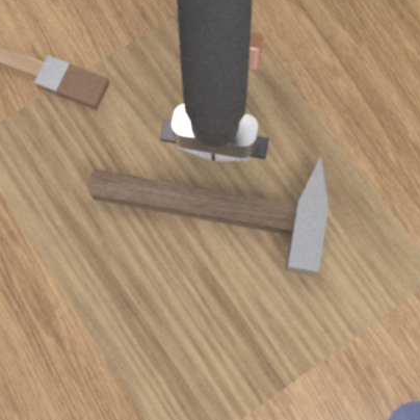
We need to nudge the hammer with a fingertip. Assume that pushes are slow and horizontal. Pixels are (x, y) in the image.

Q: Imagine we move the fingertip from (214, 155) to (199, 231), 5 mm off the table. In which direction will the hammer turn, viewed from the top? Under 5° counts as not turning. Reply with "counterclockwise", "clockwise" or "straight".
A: counterclockwise
